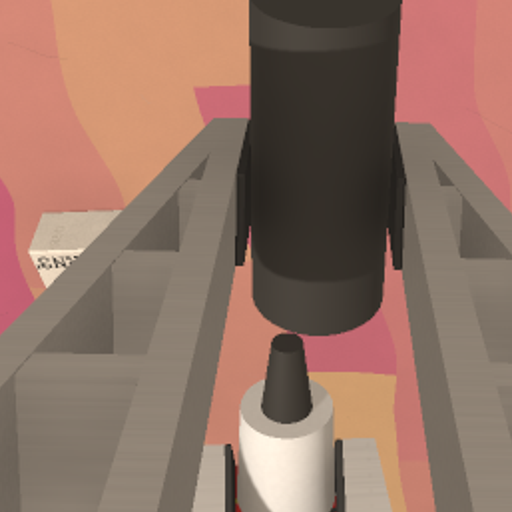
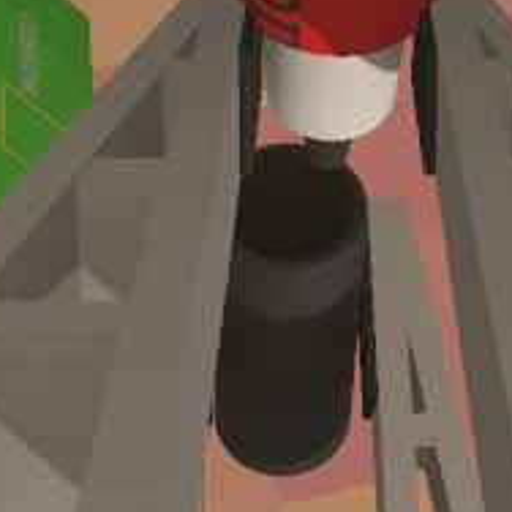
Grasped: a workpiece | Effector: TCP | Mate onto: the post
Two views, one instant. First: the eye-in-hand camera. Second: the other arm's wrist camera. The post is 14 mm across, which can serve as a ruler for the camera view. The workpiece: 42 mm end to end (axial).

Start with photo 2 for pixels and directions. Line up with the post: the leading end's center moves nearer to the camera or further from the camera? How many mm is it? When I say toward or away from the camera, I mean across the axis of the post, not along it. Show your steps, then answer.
Photo 2: leading end at [288, 203], post at [326, 152]
Photo 1: leading end at [317, 292], post at [287, 342]
Let g be the gap along the axis, d the offset away from photo 2's camera, and s the offset to the right in photo 2
s ≈ -3.8 mm
In photo 2 it looks 5.6 mm out along the axis: 0.58 g - 0.82 d - 0.02 s = 5.6
In photo 1 it looks 6.3 mm out along the axis: 0.78 g + 0.63 d - 0.03 s = 6.3
Solving: g = 8.5 mm, d = -0.7 mm
Answer: Further, 0.7 mm

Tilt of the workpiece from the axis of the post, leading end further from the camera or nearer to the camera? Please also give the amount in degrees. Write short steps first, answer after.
Leading end at [288, 203]
30 mm back along its center line: [283, 358]
If it were straight, that would be at [284, 344]
The difference has a component of 13.8 px nearer to the camera
At about 7.66 px/mm, that's 13.8 / 7.66 = 1.8 mm
Its back end leans asin(1.8 / 30) = 3° that way, so its leading end points further from the camera
Answer: Further, 3°

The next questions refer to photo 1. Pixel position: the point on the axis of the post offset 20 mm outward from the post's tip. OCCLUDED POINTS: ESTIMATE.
[288, 214]

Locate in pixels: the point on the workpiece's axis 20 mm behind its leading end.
[321, 163]

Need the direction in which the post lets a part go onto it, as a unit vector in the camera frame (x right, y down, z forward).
[-0.03, 0.88, 0.48]

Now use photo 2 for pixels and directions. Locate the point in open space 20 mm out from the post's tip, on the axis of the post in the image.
[321, 256]

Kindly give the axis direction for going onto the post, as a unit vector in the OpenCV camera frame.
[0.04, -0.68, -0.74]

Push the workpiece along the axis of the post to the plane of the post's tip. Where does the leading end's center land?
[289, 157]

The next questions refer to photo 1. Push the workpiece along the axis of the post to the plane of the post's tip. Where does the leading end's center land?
[316, 345]
